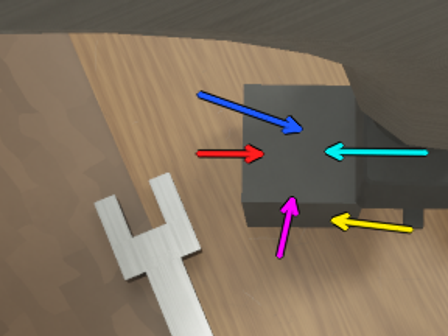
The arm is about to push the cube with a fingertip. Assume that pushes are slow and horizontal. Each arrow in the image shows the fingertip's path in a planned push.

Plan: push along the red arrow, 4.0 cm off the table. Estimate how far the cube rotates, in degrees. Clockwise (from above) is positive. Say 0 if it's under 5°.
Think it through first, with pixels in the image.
The push goes from (199, 153) to (260, 153).
In the image, it goes mostly right.
The center of mass is at (302, 160). Projected to the push's height, it's at (302, 155).
The push's line passes through the center of mass.
Pushing right, through the center of mass, slides it with almost no turn.
Answer: 0
